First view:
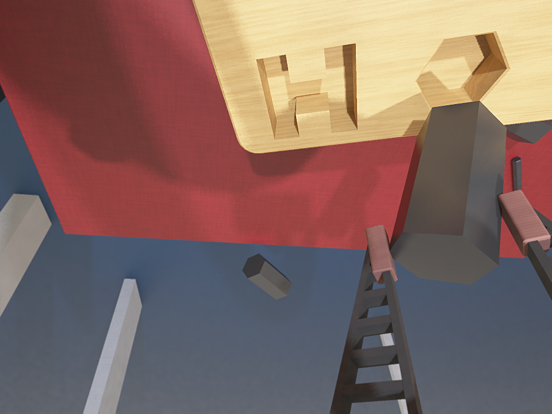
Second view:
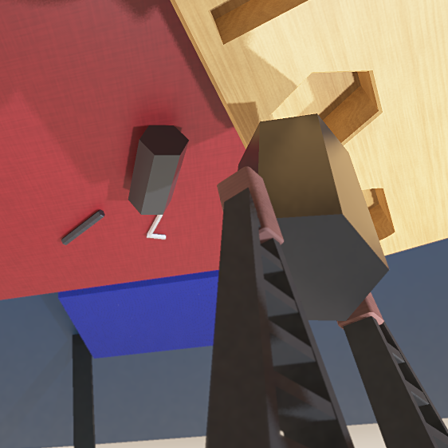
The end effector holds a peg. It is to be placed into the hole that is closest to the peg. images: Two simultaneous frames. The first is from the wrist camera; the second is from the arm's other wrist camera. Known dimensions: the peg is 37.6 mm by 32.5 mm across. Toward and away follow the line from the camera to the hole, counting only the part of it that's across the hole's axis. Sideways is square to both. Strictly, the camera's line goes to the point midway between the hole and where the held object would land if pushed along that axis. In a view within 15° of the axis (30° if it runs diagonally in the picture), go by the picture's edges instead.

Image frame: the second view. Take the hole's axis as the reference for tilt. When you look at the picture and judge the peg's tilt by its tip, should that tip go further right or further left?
The tip should go further left.
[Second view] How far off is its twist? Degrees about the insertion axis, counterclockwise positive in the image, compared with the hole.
+16
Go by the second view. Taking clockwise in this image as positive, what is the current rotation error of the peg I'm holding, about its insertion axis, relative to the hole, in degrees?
-16°
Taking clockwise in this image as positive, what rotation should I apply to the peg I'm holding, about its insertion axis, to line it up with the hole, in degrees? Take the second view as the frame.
+16°
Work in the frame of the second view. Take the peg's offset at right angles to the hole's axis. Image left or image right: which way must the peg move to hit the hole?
Image right
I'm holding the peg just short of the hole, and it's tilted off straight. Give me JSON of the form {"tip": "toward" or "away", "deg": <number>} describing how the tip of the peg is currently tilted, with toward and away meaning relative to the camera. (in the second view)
{"tip": "away", "deg": 21}
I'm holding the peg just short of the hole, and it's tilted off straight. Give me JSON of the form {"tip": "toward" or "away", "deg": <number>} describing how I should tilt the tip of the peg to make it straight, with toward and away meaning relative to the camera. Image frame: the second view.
{"tip": "toward", "deg": 21}
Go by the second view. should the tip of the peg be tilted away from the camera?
no
